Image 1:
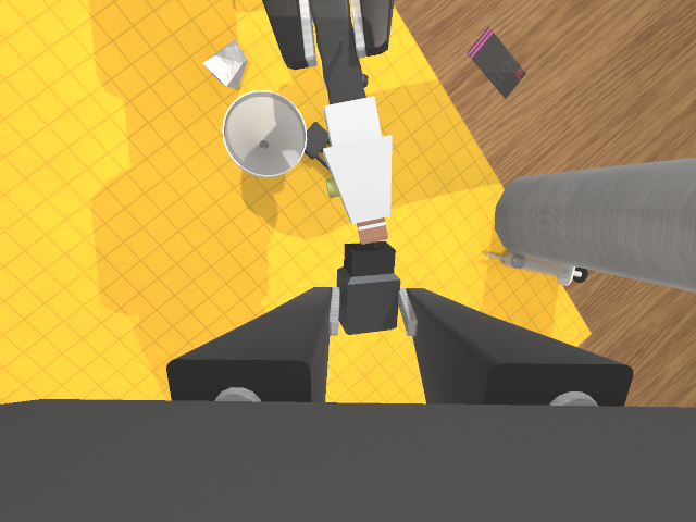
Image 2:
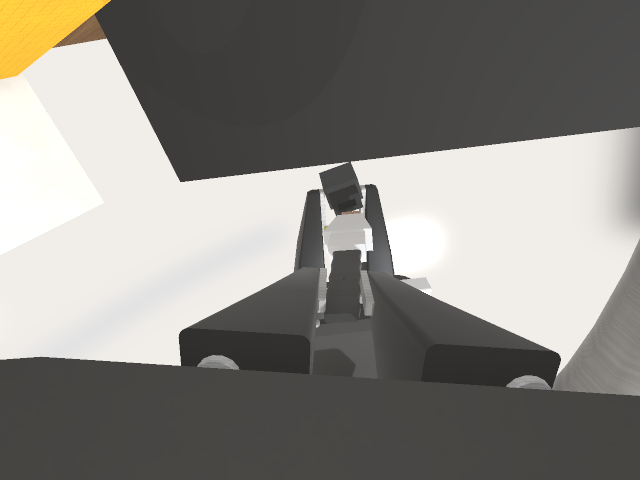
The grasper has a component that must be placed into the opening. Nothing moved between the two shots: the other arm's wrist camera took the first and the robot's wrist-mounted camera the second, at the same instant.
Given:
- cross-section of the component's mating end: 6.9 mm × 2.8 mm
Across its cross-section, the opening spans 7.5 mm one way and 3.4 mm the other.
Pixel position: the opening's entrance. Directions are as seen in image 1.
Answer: (369,246)
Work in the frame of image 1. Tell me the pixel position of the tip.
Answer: (374,241)
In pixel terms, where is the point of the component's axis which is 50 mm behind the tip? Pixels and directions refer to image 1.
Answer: (334,33)
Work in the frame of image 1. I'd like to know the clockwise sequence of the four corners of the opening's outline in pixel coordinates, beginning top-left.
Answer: (354,245), (380,244), (385,247), (358,249)
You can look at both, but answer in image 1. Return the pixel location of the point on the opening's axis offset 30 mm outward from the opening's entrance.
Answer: (375,126)
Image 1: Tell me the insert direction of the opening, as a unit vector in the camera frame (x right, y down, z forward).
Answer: [-0.03, 0.92, 0.39]
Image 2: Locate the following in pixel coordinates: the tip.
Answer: (350,214)
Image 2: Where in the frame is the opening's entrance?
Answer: (347,204)
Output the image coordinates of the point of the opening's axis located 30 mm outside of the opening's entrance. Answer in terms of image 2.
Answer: (363,253)
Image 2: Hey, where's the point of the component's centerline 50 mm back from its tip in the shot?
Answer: (344,281)
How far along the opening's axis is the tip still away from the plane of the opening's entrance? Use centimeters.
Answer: 0.3 cm
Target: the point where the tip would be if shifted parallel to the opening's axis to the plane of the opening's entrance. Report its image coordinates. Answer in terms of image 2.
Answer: (349,210)
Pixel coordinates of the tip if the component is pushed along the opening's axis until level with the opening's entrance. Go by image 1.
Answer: (373,250)
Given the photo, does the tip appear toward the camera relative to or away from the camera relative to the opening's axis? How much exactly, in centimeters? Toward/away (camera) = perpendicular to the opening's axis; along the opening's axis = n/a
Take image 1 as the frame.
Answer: toward, 0.3 cm
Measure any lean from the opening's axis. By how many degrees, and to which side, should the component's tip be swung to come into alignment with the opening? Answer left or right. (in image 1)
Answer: 14 degrees, left
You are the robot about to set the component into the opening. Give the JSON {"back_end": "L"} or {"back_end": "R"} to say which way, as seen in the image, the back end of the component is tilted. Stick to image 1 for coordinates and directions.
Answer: {"back_end": "L"}
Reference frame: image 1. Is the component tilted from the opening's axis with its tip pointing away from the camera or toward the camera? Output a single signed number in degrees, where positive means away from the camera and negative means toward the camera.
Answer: -12
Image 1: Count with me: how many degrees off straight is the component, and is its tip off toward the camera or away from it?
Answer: 12 degrees, toward the camera.
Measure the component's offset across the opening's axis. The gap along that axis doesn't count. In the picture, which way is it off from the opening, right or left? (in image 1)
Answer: right
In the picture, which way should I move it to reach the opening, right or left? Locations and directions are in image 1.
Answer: left
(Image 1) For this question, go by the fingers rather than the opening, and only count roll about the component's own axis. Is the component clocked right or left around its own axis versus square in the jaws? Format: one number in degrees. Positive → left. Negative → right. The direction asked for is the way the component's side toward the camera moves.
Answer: -10
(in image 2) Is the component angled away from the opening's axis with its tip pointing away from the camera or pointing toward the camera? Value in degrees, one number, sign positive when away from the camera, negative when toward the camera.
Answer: 16
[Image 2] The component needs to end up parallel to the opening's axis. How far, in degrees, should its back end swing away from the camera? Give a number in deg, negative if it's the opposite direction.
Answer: 16
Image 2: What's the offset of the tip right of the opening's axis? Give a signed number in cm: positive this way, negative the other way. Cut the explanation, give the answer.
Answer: 0.0
